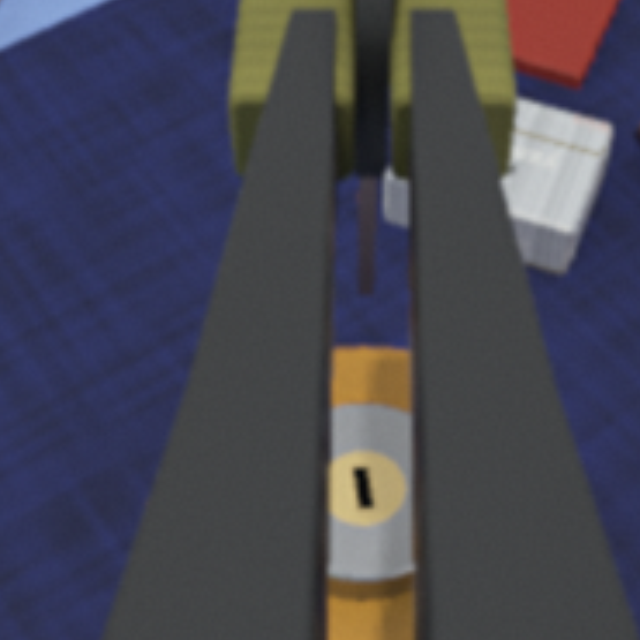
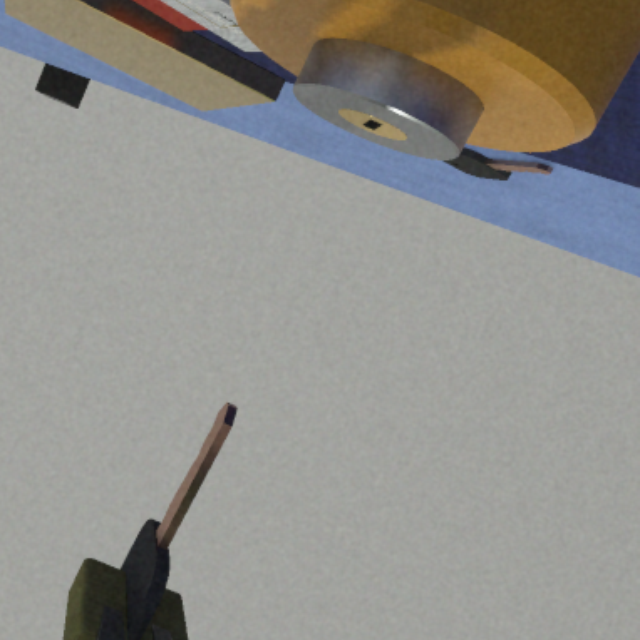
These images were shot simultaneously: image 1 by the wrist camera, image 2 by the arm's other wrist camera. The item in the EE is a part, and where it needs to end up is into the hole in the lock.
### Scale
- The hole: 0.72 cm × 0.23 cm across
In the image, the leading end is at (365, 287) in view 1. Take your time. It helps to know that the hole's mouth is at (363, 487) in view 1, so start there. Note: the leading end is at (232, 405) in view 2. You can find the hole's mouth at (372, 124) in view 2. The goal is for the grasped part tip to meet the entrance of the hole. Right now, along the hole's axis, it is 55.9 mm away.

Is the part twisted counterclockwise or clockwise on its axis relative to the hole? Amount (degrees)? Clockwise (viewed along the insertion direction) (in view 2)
Clockwise, 8 degrees
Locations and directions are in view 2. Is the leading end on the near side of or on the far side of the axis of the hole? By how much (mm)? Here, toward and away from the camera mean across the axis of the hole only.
Near side, 2.9 mm
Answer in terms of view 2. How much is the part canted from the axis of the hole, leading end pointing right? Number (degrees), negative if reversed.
1
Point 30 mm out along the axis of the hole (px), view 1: (363, 384)
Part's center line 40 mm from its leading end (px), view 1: (371, 35)
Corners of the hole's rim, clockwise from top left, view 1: (352, 468), (367, 466), (374, 507), (358, 509)
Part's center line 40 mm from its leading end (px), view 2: (141, 577)
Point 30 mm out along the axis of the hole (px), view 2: (293, 279)
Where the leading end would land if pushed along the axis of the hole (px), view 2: (376, 122)
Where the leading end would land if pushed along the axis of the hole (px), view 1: (365, 504)
